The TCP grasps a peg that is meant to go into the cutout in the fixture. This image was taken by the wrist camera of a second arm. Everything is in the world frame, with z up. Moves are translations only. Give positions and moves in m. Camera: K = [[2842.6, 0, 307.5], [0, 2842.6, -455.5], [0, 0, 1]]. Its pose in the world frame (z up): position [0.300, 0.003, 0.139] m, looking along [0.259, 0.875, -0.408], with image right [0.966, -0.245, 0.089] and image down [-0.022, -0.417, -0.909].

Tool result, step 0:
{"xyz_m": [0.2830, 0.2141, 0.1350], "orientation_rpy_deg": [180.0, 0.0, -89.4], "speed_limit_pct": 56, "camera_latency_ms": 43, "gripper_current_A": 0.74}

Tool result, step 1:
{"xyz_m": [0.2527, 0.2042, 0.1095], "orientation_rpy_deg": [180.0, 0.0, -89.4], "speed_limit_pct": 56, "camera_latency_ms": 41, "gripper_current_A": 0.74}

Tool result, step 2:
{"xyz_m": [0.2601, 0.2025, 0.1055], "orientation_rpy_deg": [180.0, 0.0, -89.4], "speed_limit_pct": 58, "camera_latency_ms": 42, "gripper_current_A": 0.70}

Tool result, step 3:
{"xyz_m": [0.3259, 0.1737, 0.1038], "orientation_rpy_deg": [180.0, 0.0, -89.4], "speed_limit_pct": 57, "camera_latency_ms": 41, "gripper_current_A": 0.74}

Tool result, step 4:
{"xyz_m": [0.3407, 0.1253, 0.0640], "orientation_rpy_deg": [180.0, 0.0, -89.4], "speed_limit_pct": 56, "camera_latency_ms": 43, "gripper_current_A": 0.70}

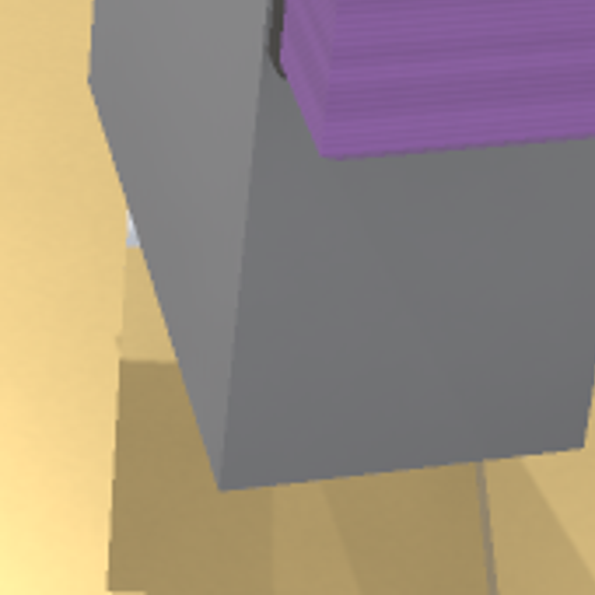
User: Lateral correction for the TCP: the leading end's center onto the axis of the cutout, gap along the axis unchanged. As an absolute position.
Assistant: [0.3419, 0.1299, 0.0640]
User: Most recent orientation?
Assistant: [180.0, 0.0, -89.4]
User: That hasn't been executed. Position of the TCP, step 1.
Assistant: [0.2527, 0.2042, 0.1095]
